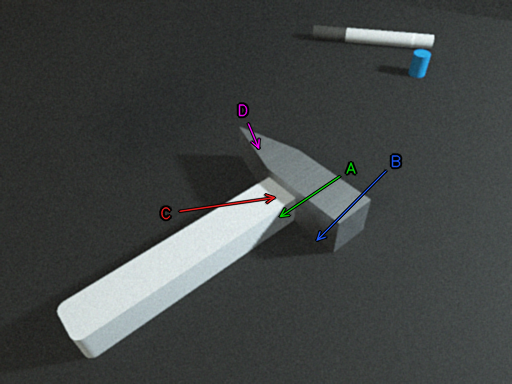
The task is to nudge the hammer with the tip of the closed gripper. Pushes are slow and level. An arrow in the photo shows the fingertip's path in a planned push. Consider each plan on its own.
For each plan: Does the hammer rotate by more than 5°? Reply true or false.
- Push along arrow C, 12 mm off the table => true
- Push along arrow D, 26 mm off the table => true
